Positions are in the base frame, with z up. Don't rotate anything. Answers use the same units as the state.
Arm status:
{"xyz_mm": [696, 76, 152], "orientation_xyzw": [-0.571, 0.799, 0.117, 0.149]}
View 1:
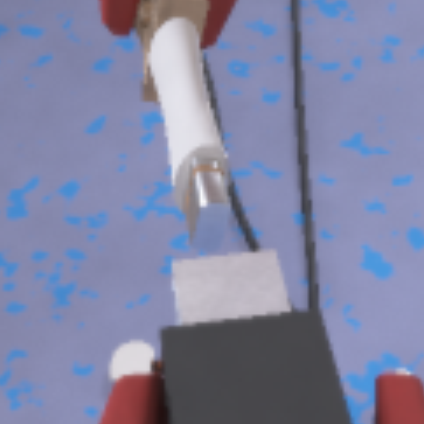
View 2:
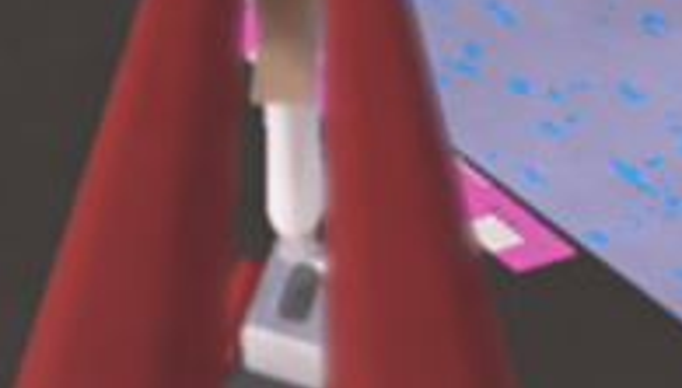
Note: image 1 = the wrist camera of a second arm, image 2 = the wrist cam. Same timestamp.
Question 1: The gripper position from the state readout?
[696, 76, 152]
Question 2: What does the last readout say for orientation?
[-0.571, 0.799, 0.117, 0.149]
